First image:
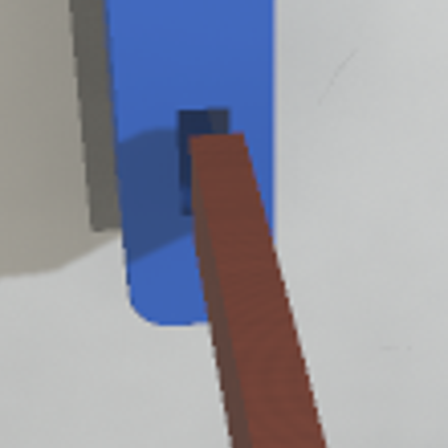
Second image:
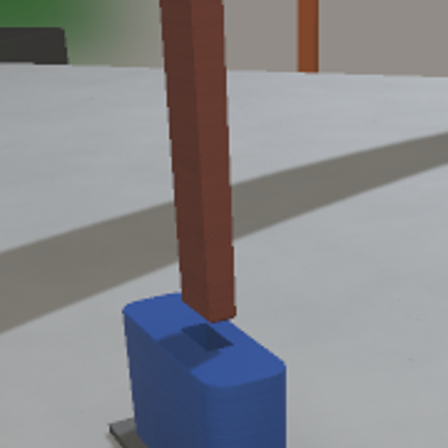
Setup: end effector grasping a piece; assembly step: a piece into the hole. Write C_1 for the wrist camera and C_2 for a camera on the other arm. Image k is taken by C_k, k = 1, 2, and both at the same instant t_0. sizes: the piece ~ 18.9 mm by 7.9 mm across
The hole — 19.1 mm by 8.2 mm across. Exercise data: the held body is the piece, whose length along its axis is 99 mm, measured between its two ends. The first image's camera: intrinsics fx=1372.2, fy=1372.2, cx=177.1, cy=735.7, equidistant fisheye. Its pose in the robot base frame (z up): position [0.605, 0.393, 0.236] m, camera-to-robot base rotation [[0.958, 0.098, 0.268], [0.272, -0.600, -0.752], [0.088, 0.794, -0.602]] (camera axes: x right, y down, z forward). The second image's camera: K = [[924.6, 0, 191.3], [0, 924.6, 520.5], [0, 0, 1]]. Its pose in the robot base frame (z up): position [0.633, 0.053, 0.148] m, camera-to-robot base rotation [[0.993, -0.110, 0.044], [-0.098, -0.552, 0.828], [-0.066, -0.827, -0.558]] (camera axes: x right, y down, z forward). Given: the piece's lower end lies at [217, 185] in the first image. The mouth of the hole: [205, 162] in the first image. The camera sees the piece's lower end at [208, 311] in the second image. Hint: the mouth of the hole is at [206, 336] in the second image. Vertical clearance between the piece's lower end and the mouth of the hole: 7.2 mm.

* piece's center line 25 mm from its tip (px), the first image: [237, 274]
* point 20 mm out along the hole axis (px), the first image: [219, 228]
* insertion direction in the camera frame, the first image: [-0.09, -0.79, 0.60]
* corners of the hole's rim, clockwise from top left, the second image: [179, 328], [205, 322], [234, 345], [207, 351]
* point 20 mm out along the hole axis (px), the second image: [202, 266]
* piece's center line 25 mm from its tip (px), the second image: [203, 220]
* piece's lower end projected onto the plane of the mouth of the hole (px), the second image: [210, 336]
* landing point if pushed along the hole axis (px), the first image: [212, 162]
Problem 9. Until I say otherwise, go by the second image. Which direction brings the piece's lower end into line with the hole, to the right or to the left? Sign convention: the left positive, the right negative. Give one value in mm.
1.1
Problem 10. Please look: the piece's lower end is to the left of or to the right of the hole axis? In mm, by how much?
1.1 mm right
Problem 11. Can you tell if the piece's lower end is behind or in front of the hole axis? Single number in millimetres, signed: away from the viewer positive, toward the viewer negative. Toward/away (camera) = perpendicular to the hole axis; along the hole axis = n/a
0.3
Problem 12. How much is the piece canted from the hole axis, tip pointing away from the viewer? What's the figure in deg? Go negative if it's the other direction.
0
